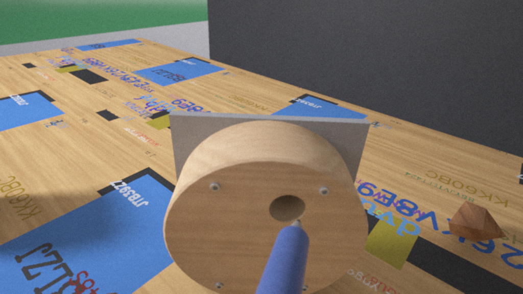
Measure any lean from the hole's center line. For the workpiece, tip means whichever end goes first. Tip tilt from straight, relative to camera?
24° away from the camera.

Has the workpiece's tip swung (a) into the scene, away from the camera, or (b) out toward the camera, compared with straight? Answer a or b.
a

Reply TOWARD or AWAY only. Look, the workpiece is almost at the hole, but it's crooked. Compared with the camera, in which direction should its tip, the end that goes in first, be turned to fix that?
TOWARD

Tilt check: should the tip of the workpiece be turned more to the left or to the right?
left

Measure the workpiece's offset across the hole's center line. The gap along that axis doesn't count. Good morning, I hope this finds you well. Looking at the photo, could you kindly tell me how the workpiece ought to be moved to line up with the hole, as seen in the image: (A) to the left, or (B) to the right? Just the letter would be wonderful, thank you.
A

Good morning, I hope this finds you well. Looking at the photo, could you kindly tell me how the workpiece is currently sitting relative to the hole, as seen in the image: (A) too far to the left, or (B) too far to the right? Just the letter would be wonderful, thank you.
B
